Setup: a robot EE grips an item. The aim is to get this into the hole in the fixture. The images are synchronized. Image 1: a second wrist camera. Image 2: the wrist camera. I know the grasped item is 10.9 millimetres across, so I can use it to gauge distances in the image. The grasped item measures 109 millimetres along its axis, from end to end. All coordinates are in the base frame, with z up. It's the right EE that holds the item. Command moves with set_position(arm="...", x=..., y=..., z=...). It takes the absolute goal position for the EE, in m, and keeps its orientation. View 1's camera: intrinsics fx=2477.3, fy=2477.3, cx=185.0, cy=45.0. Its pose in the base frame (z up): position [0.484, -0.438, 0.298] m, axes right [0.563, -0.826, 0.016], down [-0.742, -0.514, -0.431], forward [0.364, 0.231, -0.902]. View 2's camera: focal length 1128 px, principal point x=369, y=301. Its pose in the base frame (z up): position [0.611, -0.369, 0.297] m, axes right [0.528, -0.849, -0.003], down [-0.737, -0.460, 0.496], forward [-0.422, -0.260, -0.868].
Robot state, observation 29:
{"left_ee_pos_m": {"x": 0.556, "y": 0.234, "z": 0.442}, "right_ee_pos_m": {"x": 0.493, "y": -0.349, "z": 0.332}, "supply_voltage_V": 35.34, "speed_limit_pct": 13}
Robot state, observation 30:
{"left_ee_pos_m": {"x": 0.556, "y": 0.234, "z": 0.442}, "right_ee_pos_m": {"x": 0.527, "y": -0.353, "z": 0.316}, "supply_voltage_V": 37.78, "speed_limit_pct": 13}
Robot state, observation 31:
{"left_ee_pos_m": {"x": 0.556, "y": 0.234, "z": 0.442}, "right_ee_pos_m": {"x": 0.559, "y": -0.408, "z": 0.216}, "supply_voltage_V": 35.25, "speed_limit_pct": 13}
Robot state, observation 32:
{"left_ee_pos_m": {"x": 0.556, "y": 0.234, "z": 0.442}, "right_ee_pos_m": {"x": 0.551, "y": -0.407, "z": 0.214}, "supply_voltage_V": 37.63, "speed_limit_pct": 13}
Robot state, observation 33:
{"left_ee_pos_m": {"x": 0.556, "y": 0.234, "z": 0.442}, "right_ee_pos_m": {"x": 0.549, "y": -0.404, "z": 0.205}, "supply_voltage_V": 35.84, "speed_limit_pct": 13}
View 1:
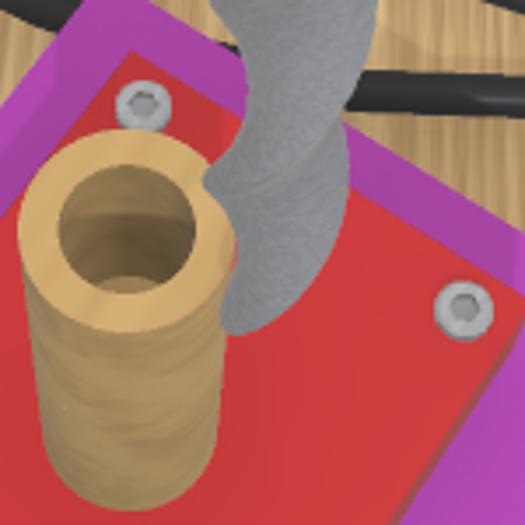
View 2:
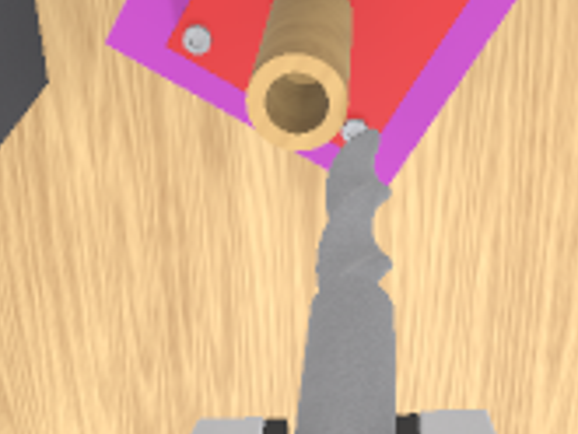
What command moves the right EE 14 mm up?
set_position(arm="right", x=0.549, y=-0.404, z=0.219)
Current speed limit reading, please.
13%
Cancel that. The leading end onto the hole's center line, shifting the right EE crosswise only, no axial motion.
set_position(arm="right", x=0.549, y=-0.391, z=0.205)
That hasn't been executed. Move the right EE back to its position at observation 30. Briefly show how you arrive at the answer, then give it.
Now at {"x": 0.549, "y": -0.404, "z": 0.205}
Move by {"x": -0.022, "y": 0.051, "z": 0.111}
x: 0.549 - 0.022 = 0.527
y: -0.404 + 0.051 = -0.353
z: 0.205 + 0.111 = 0.316
Final answer: set_position(arm="right", x=0.527, y=-0.353, z=0.316)
